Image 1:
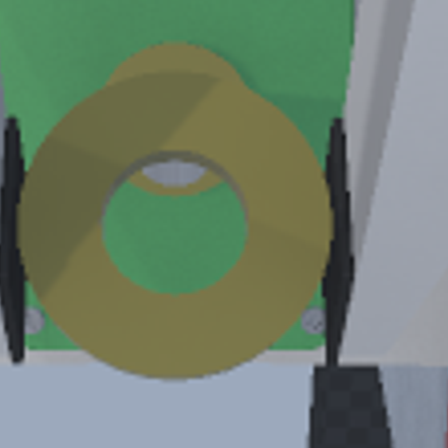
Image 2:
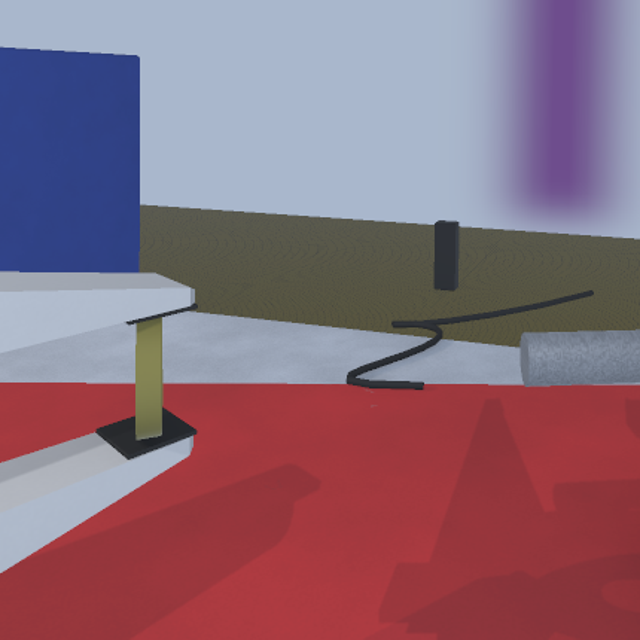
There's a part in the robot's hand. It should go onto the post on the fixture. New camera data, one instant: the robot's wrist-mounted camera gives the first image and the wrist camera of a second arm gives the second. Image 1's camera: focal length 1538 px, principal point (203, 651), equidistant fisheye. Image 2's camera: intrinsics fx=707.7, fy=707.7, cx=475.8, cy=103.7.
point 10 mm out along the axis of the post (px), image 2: (478, 360)
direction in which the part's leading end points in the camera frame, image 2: [0.91, 0.00, 0.41]
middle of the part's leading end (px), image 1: (174, 230)
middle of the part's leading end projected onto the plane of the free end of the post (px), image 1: (174, 150)
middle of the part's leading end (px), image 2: (162, 369)
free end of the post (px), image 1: (174, 144)
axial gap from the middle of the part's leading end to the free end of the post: 75.5 mm
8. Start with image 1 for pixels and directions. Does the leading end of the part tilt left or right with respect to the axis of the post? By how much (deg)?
0°
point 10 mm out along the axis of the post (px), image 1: (174, 151)
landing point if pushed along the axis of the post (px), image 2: (523, 358)
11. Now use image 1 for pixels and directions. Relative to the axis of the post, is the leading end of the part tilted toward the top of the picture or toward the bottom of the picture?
down
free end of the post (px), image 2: (524, 359)
